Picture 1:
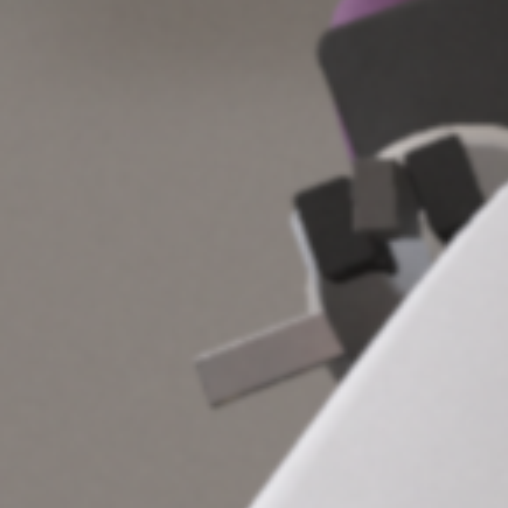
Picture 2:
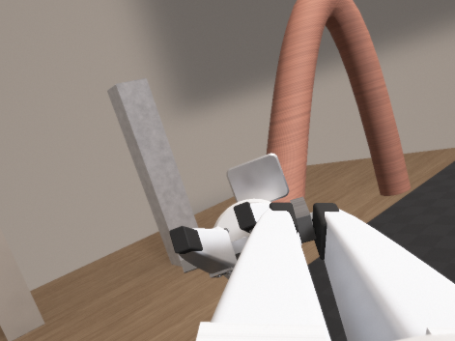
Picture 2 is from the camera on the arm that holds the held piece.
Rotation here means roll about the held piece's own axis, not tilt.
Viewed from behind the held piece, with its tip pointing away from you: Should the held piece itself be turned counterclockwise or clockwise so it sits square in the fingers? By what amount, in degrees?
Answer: Clockwise, 17.5 degrees
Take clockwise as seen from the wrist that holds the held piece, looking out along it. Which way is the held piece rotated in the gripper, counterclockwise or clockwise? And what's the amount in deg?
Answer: Counterclockwise, 17.5 degrees
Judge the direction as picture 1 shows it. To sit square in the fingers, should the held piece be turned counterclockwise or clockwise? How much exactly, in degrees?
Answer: Counterclockwise, 17.5 degrees
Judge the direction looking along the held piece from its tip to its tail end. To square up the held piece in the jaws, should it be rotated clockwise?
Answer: No
